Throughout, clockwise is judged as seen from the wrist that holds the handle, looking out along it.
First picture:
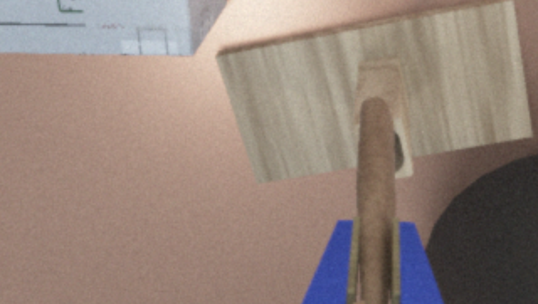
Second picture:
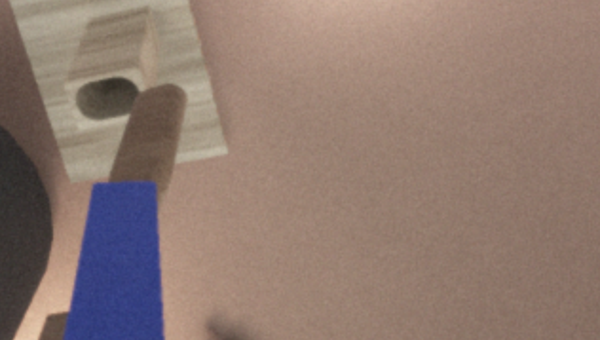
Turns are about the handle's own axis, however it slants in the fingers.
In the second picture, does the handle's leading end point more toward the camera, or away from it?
Away
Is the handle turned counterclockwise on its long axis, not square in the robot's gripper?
Yes
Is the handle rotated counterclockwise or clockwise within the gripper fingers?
Counterclockwise
